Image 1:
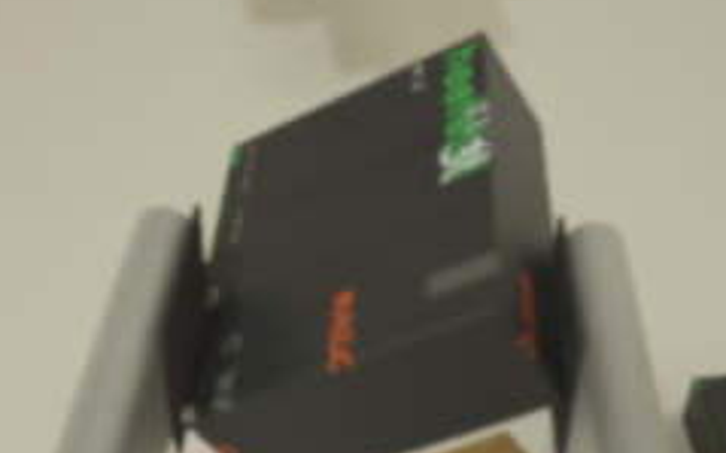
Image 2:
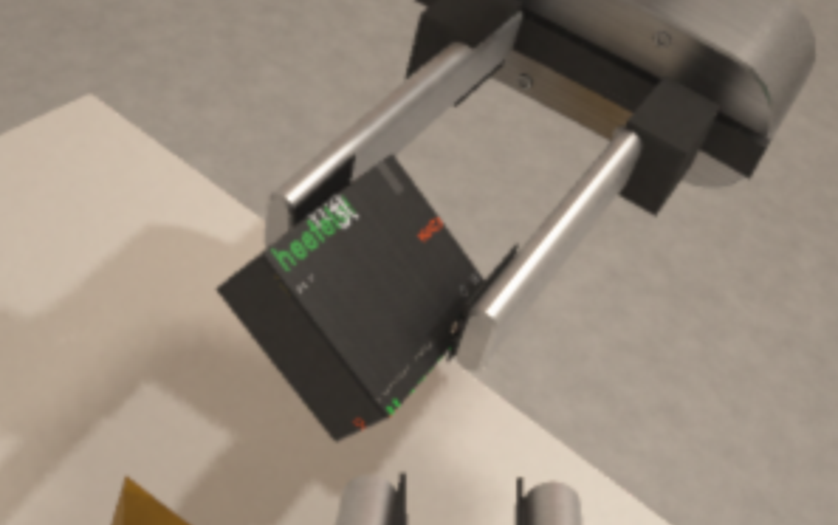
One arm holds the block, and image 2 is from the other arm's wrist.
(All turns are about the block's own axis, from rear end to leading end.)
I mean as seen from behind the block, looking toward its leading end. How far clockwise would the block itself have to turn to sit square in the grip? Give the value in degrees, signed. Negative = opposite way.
31
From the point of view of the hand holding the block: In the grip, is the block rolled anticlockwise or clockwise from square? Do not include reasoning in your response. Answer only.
anticlockwise
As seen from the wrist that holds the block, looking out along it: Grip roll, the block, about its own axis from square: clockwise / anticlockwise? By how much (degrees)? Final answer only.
anticlockwise, 31 degrees
